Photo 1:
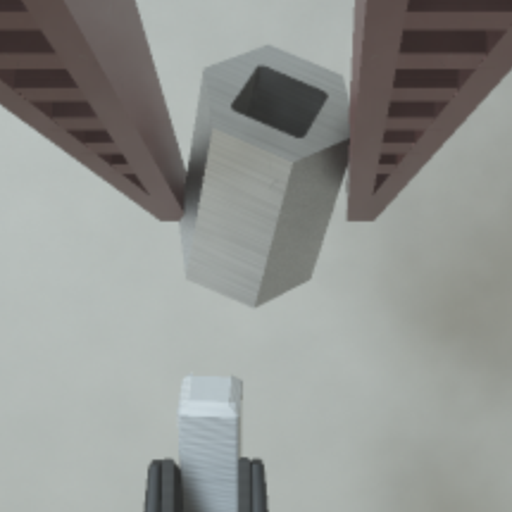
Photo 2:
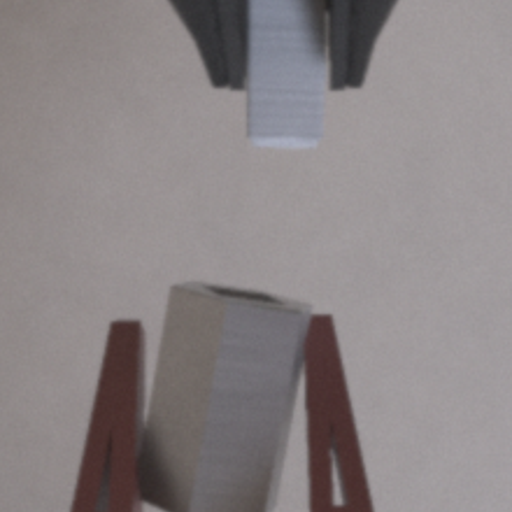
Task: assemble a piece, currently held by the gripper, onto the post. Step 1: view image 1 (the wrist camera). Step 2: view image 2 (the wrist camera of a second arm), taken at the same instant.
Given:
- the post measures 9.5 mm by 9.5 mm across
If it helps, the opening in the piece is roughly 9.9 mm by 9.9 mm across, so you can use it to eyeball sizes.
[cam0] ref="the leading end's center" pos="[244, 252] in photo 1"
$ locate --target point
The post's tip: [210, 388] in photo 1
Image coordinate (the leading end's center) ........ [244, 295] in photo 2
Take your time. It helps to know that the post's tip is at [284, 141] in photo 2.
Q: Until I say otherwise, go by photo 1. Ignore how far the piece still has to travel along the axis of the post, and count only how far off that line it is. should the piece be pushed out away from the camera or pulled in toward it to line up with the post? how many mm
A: pulled in toward the camera, 3.4 mm
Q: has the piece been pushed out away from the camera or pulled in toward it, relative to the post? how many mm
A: pushed out away from the camera, 3.4 mm
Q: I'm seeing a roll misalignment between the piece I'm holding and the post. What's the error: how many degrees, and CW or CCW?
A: 18° CW
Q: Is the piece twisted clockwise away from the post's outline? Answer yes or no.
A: Yes
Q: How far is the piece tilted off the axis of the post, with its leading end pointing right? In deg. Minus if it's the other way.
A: -8
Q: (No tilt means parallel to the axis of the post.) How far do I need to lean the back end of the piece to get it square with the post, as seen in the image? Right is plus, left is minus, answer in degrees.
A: -8°
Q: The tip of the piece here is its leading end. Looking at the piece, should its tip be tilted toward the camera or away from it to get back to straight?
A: toward
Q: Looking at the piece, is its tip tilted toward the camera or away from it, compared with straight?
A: away
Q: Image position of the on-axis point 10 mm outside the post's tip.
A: [209, 337]
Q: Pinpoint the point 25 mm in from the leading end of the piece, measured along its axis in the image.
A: [274, 125]
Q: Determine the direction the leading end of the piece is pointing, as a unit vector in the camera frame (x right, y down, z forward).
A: [-0.21, 0.55, 0.81]
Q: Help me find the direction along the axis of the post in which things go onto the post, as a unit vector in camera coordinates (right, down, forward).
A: [-0.05, 0.78, 0.63]
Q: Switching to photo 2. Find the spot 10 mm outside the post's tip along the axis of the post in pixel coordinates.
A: [282, 215]
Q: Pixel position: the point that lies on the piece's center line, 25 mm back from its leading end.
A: [211, 472]
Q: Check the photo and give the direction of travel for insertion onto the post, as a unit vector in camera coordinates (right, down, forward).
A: [0.03, -0.94, -0.34]
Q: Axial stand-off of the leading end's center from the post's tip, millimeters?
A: 22.8 mm
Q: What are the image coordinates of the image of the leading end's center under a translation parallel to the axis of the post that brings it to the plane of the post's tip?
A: [245, 133]
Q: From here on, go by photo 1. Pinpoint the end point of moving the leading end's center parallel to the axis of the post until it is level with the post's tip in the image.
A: [243, 375]
